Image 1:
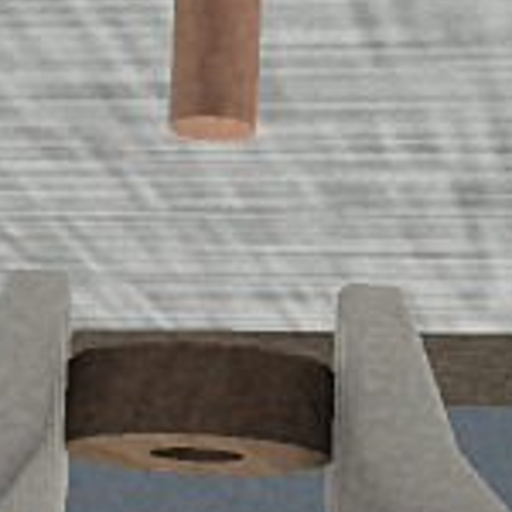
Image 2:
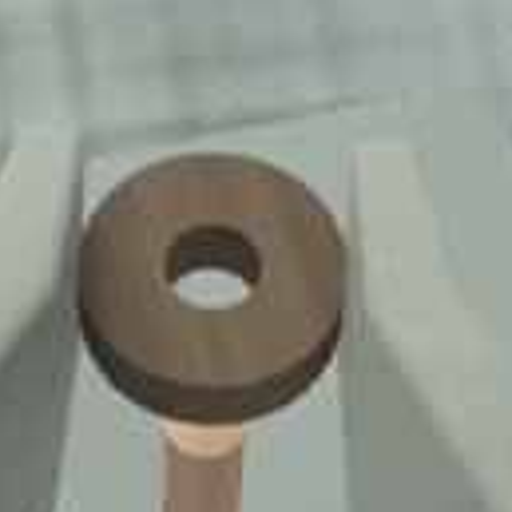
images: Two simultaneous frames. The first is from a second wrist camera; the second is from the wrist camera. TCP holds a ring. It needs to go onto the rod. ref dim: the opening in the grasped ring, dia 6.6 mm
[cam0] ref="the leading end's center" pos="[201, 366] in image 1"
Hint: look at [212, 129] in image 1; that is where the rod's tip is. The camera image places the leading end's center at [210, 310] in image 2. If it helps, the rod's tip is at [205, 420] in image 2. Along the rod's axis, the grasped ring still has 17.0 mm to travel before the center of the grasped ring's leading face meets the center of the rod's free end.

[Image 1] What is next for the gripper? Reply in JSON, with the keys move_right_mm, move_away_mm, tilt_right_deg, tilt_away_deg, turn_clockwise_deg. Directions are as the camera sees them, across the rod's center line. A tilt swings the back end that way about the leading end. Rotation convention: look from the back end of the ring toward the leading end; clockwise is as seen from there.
{"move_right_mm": 0.0, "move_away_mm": 0.0, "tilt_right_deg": 0, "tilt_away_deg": 0, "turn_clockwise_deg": 0}

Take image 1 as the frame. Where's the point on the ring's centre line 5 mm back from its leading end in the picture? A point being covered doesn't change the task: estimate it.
[197, 438]

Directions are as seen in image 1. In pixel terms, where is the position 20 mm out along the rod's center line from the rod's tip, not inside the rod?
[199, 409]

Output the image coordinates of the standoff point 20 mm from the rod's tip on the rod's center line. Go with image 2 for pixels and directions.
[211, 289]

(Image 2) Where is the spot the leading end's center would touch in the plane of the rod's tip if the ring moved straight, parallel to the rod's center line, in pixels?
[205, 420]

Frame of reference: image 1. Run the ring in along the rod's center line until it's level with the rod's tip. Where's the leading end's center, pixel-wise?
[212, 129]
